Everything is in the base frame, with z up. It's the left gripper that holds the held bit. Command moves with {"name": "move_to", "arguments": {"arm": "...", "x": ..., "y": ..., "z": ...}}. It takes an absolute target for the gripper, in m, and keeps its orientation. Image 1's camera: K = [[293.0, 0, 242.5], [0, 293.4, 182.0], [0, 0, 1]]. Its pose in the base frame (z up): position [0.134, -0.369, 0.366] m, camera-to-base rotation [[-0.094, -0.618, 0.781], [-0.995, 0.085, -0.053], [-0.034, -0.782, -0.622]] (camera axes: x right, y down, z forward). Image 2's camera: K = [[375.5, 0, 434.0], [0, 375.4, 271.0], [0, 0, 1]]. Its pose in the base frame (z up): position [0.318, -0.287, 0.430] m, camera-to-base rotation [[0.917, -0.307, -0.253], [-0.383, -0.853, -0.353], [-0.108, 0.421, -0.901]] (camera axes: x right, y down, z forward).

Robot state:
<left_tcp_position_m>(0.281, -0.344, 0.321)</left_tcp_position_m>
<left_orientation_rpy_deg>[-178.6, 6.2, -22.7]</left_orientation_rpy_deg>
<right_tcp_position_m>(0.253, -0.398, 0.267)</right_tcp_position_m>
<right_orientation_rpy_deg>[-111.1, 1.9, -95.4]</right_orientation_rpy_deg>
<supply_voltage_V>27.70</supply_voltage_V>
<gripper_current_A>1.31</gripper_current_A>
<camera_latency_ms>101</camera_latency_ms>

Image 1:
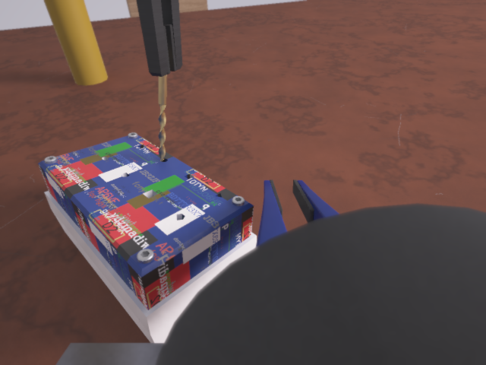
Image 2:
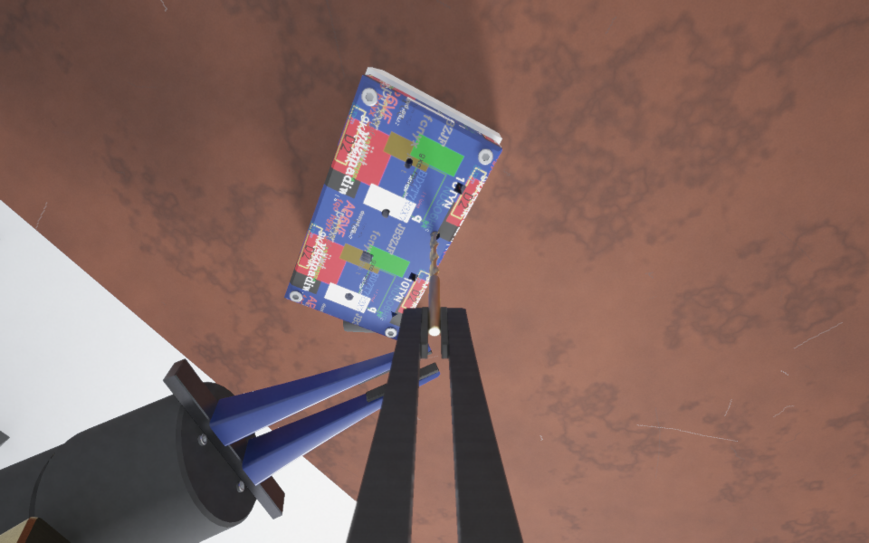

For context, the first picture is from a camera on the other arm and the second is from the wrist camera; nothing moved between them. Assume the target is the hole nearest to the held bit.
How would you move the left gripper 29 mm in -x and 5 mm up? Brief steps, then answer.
Now at (0.281, -0.344, 0.321)
Move by (-0.029, 0.000, 0.005)
x: 0.281 - 0.029 = 0.252
y: -0.344 + 0.000 = -0.344
z: 0.321 + 0.005 = 0.326
Answer: {"name": "move_to", "arguments": {"arm": "left", "x": 0.252, "y": -0.344, "z": 0.326}}
